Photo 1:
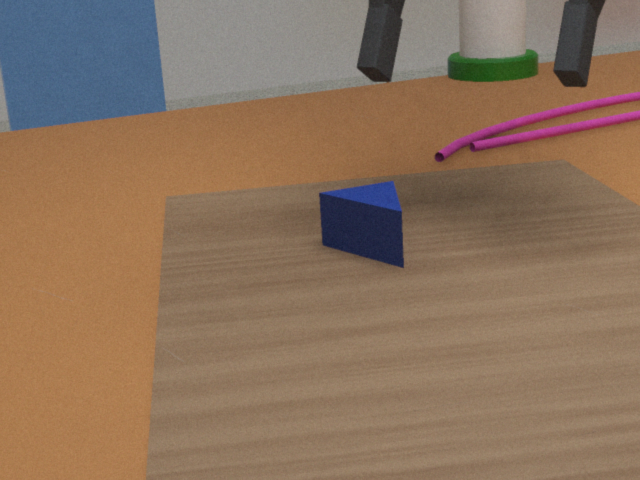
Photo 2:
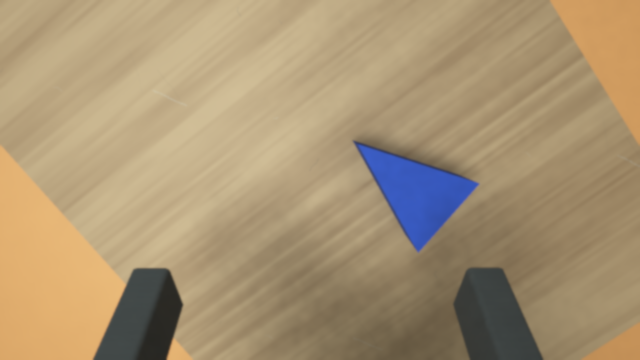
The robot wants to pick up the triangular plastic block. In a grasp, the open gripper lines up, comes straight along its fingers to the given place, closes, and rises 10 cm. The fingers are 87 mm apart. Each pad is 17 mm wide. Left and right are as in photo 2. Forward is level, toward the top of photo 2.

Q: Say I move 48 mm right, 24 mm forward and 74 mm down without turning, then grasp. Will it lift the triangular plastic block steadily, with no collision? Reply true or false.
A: true

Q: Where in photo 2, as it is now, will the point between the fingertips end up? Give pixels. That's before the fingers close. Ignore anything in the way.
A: (416, 174)

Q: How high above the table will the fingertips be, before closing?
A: 9 mm

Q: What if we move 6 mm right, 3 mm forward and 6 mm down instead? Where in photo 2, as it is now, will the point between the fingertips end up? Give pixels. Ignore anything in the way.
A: (337, 270)

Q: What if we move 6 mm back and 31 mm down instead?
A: (318, 266)

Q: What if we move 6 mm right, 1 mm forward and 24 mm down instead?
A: (334, 255)
